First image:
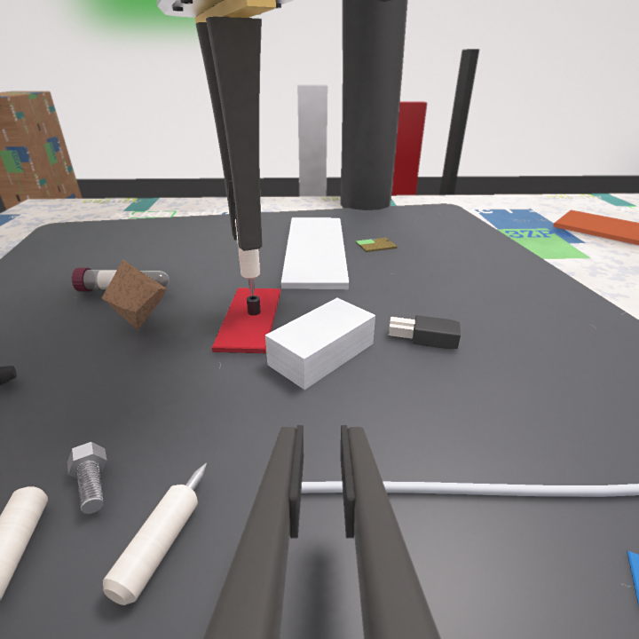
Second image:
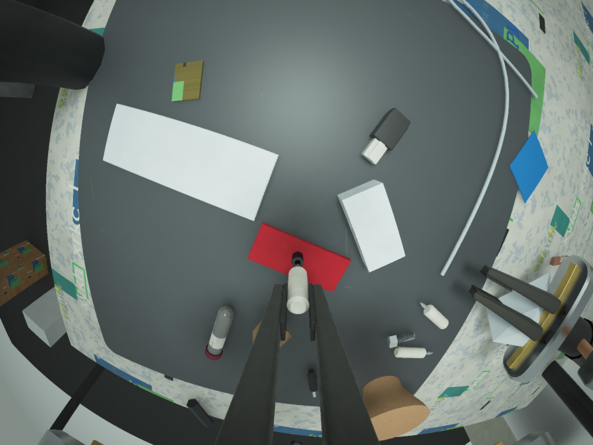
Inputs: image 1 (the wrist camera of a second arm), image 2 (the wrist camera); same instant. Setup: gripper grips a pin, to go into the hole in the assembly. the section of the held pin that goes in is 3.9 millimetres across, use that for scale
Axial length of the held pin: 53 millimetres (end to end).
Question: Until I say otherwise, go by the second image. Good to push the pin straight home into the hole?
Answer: Yes. It's lined up and straight, so push it straight in.
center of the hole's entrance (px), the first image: (253, 298)
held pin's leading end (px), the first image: (252, 295)
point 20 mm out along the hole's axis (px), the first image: (250, 270)
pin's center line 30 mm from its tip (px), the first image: (248, 253)
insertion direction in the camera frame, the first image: [-0.01, 0.85, 0.53]
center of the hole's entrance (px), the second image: (297, 262)
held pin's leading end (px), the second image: (297, 263)
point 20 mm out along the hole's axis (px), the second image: (297, 275)
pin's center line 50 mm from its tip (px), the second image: (298, 303)
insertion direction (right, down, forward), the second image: [0.01, -0.28, 0.96]
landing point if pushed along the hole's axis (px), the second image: (297, 262)
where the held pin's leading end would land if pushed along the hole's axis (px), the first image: (252, 298)
